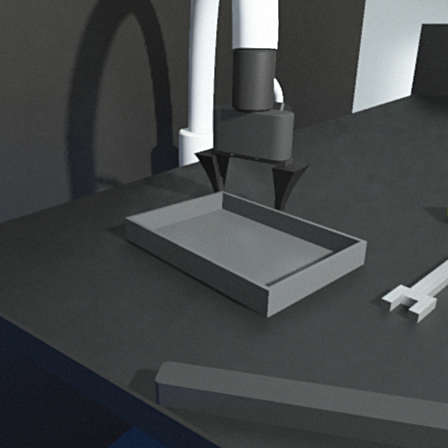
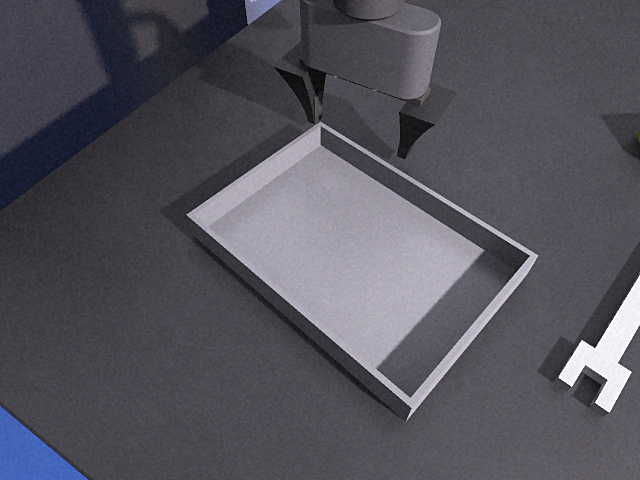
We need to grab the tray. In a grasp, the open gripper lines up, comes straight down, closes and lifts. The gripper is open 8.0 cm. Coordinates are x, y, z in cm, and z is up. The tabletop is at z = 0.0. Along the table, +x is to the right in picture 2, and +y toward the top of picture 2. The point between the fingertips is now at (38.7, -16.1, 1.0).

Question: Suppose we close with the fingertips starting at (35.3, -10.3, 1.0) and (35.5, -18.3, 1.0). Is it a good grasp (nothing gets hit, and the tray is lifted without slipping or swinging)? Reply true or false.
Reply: true
